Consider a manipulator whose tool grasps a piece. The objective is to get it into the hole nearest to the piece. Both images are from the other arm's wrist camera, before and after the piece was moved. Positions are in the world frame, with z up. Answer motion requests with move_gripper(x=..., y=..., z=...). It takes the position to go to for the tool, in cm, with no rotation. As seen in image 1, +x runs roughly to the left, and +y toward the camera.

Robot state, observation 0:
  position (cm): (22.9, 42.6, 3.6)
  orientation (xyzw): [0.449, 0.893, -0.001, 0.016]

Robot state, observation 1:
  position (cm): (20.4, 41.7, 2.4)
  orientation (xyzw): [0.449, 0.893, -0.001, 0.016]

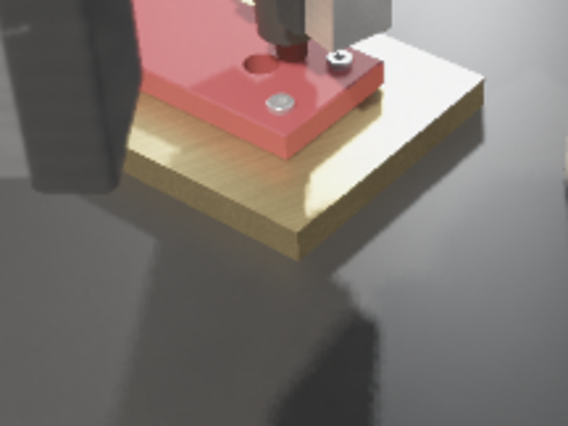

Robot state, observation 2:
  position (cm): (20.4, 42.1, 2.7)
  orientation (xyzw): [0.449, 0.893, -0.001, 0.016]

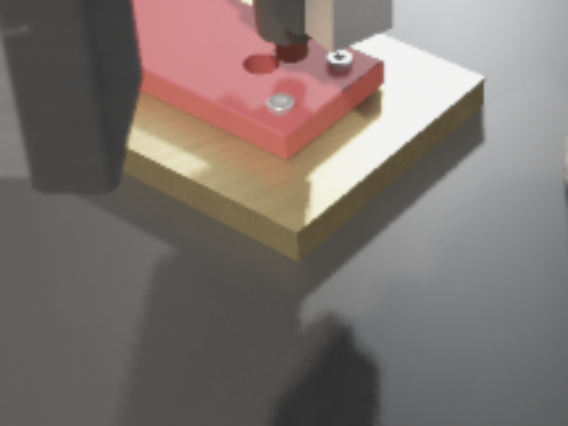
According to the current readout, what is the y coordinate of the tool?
42.1 cm
